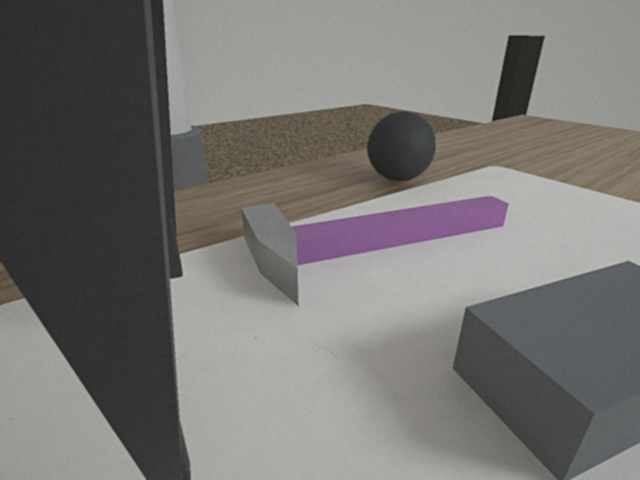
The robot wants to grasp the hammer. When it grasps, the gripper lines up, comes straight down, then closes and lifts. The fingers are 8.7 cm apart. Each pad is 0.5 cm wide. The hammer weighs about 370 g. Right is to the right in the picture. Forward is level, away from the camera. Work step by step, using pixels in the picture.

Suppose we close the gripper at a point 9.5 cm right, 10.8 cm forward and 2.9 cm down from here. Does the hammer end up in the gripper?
Open fingertips: (364, 231) and (432, 300)
Their height above the table: 0.9 cm
Way in: a finger hits the hammer at (365, 215).
Answer: No.
